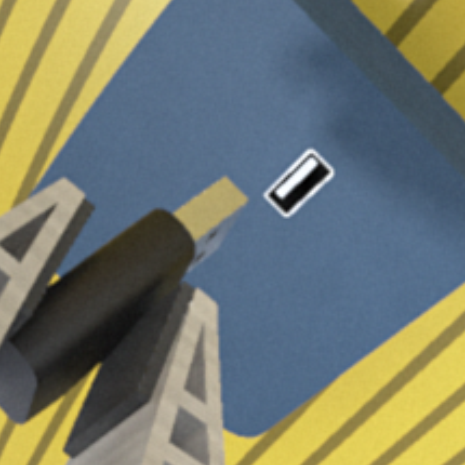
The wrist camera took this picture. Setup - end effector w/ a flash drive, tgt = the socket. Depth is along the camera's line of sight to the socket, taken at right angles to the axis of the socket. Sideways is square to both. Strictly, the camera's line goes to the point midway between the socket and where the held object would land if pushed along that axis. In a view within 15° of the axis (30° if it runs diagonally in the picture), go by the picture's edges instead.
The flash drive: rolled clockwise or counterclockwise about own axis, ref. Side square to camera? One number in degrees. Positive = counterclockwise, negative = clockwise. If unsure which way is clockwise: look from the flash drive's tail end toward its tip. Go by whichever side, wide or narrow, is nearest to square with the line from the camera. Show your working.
Across its tip, its midline runs from [210, 201] to [233, 225]
Square to the camera, that would run from [211, 199] to [231, 226]
So it's rolled about 14° counterclockwise
=> 14

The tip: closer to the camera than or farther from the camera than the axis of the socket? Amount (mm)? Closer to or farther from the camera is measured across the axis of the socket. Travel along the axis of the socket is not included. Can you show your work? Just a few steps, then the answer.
Tip at [221, 213], socket at [298, 183]
Gap along the axis ≈ 26.1 mm
Pushed straight in, it lands at [293, 136]
Its miss has a component of 31.3 px closer to the camera
Scale that way ≈ 5.33 px/mm
Offset = 31.3 / 5.33 = 5.9 mm
=> 5.9 mm closer

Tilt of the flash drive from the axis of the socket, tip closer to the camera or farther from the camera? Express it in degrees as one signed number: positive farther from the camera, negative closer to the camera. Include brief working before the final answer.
Tip at [221, 213]
30 mm back along its center line: [57, 341]
If it were straight, that would be at [105, 345]
The difference has a component of 36.2 px farther from the camera
At about 5.77 px/mm, that's 36.2 / 5.77 = 6.3 mm
Its tail end leans asin(6.3 / 30) = 12° that way, so its tip points closer to the camera
=> -12

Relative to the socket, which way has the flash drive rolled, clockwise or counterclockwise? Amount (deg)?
7° counterclockwise

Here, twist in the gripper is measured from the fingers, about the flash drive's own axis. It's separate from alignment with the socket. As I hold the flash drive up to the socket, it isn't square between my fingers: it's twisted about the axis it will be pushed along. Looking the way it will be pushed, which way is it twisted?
Counterclockwise

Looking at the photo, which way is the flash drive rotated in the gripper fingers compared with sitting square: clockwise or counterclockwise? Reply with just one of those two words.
counterclockwise

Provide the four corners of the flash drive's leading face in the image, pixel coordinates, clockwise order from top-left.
[225, 174], [250, 199], [217, 248], [195, 225]
